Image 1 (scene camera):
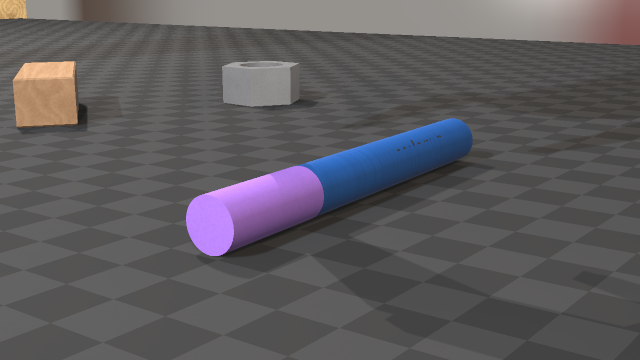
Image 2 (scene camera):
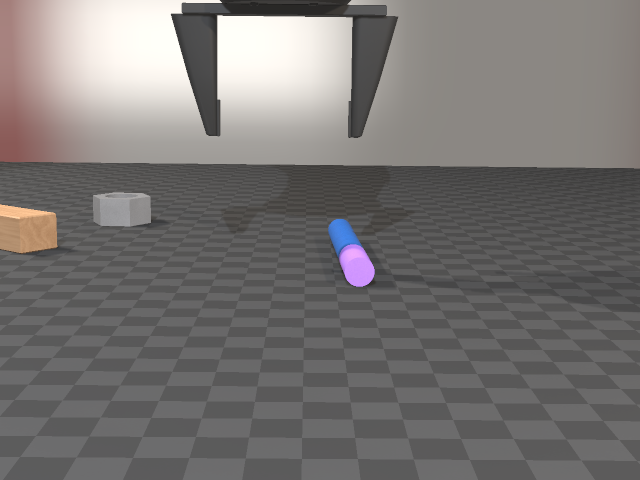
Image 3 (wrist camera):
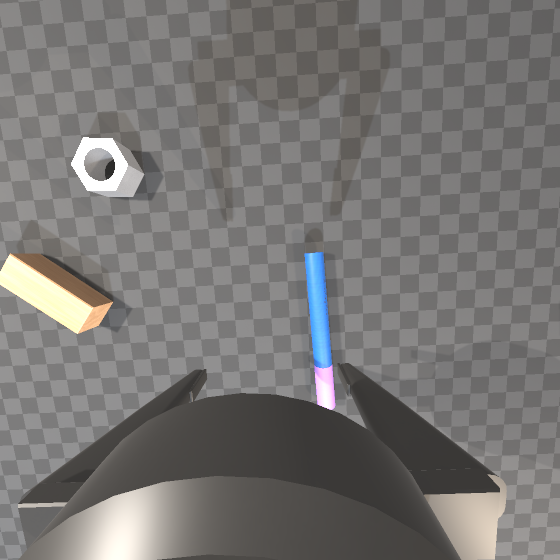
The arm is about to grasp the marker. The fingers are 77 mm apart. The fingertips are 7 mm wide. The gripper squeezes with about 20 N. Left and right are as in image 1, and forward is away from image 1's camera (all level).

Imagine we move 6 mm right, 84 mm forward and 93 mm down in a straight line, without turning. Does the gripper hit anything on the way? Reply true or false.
true
